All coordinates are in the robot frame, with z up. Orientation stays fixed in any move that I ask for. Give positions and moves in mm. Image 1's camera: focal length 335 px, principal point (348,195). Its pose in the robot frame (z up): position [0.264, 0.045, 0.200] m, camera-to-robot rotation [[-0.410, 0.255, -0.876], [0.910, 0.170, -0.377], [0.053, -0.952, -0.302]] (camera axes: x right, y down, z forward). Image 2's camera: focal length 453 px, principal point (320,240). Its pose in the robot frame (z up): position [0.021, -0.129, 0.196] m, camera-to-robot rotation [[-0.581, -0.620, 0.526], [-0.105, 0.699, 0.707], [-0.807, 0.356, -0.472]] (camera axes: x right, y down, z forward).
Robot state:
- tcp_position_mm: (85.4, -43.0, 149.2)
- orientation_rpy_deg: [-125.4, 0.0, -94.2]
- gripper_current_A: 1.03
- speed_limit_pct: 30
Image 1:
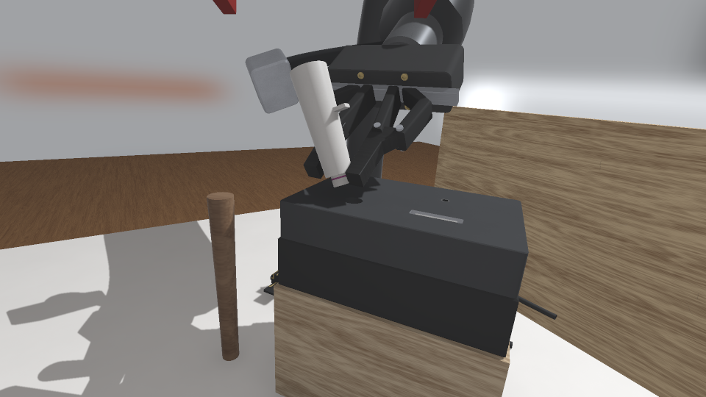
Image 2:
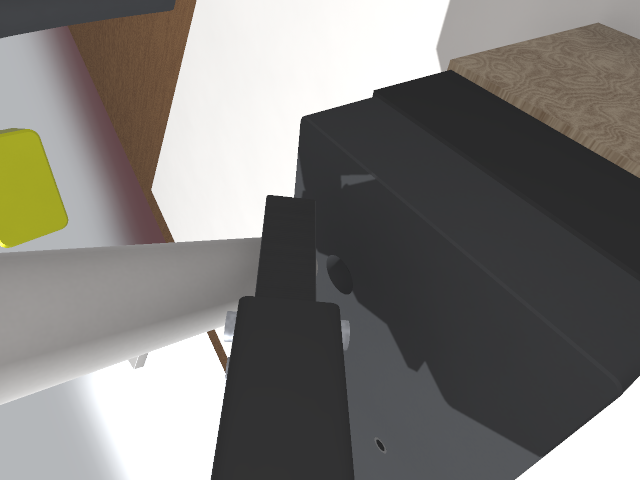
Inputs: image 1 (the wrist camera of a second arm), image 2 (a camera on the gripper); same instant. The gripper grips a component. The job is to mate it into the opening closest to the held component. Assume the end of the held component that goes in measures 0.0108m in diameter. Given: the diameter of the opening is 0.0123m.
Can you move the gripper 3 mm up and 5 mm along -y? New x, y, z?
(85.4, -48.0, 152.2)
